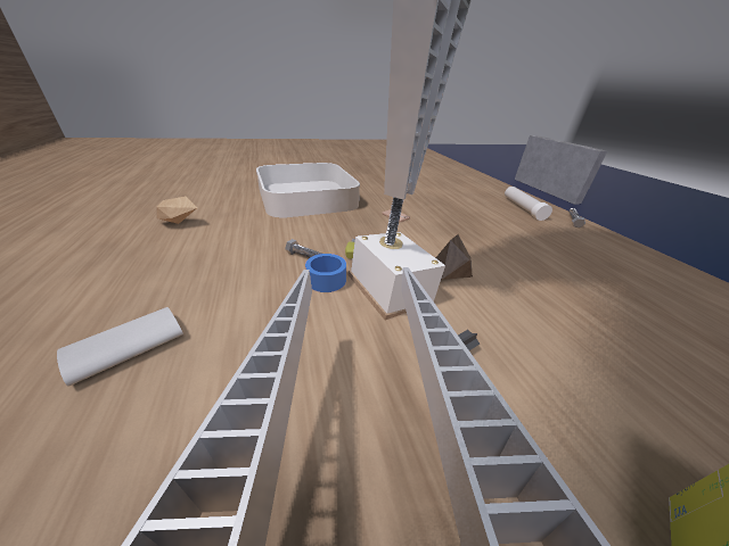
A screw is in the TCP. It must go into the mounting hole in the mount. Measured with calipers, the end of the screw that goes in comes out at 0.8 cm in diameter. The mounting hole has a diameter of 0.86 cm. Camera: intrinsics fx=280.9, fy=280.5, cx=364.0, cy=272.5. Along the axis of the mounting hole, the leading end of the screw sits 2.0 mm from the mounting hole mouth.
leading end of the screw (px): (389, 242)
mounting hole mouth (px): (391, 241)
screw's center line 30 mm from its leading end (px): (397, 204)
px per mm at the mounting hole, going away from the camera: 0.5
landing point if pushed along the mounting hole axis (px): (388, 245)
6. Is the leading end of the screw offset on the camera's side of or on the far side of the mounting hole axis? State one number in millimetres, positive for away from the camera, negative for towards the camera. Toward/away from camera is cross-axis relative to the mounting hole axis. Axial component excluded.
-8
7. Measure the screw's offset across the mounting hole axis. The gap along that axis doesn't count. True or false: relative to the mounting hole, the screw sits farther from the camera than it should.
False
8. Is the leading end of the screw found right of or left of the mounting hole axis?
left
